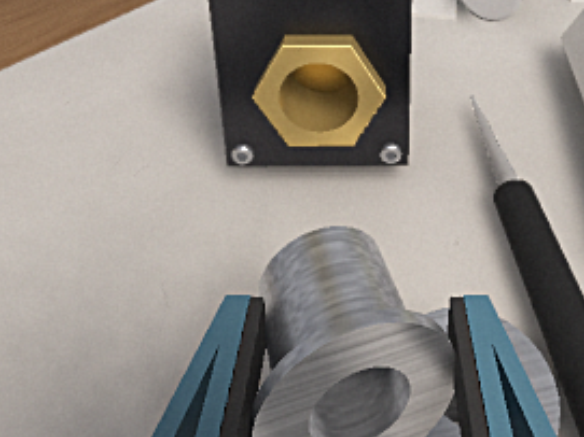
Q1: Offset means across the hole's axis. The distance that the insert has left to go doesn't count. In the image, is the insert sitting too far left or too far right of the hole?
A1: Right
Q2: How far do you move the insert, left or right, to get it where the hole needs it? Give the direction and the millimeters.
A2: 5 mm left
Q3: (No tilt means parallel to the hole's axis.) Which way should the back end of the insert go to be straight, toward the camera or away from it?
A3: Away from the camera, by 3°.
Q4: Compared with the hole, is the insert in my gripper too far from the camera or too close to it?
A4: It's too close to the camera.
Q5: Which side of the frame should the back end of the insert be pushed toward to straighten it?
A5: Left
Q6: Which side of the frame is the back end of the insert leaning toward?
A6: Right
